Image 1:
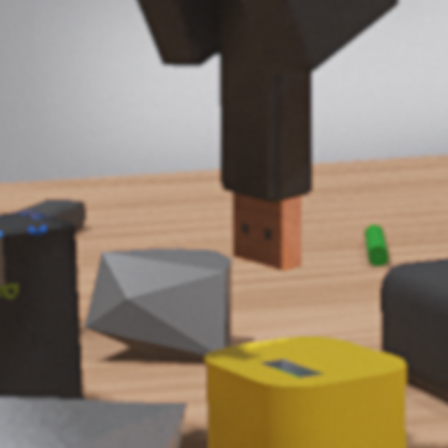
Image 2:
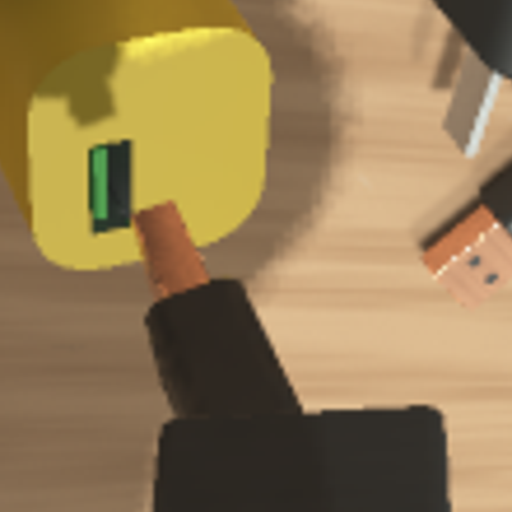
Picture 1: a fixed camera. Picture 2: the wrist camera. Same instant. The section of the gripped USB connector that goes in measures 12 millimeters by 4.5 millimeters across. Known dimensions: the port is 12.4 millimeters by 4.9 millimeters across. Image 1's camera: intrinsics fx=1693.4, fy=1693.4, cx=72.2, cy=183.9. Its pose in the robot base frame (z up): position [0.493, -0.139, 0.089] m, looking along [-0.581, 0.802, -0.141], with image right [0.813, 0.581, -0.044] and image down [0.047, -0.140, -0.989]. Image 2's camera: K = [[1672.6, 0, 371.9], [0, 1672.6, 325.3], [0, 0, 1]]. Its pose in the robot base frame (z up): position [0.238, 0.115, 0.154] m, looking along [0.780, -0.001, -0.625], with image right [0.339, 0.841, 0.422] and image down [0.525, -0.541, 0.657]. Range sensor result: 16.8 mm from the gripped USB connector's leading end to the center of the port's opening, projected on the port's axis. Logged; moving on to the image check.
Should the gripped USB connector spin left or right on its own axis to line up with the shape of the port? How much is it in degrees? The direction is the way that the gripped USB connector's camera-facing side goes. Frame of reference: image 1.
left, 12°
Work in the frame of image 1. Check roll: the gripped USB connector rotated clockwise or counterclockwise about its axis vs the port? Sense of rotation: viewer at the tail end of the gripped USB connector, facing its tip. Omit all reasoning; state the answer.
counterclockwise
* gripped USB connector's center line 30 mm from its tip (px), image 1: (265, 82)
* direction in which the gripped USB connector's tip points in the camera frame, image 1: [0.03, 0.97, 0.23]
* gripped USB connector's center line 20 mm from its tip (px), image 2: (227, 394)
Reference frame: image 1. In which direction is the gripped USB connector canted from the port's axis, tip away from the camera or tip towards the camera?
away
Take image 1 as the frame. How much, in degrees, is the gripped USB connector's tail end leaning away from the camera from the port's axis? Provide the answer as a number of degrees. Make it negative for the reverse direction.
-5
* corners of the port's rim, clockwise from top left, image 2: (88, 146), (132, 138), (131, 226), (90, 235)
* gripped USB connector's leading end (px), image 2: (160, 244)
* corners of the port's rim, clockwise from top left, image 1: (258, 362), (283, 358), (325, 374), (299, 378)
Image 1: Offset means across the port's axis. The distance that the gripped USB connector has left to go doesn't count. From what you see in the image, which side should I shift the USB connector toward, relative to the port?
The right
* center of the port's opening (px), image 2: (110, 187)
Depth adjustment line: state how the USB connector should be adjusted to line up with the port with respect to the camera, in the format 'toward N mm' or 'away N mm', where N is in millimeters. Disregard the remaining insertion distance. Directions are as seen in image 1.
toward 4.7 mm
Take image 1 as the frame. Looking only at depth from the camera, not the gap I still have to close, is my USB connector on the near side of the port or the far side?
It's on the far side.
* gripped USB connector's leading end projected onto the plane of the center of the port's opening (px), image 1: (269, 361)
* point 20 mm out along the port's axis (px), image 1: (288, 247)
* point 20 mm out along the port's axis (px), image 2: (174, 307)
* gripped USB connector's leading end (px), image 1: (266, 262)
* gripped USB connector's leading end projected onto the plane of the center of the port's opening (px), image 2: (106, 145)
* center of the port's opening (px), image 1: (291, 368)
